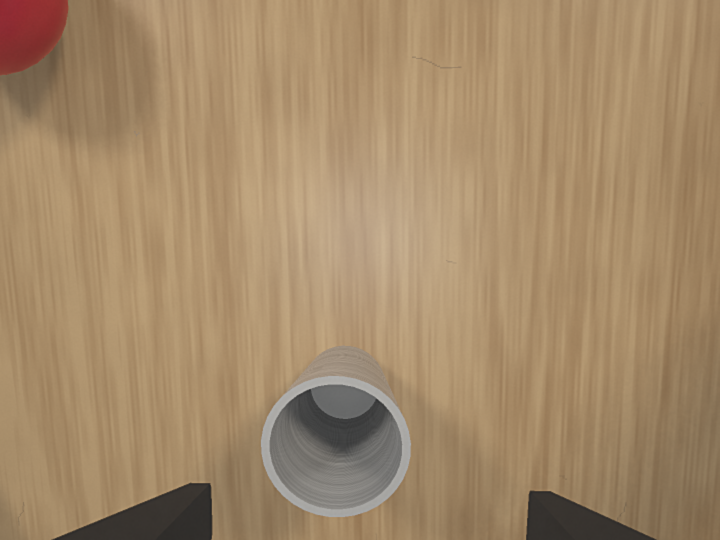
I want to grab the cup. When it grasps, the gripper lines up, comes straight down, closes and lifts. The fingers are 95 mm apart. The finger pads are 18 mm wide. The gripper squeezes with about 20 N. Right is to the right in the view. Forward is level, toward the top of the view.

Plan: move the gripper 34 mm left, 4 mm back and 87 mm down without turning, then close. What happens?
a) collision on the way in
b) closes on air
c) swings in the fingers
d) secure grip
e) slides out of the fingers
a

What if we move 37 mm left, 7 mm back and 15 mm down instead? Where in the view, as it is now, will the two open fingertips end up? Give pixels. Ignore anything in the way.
(113, 500) and (400, 507)

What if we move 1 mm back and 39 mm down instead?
(242, 451) and (498, 457)
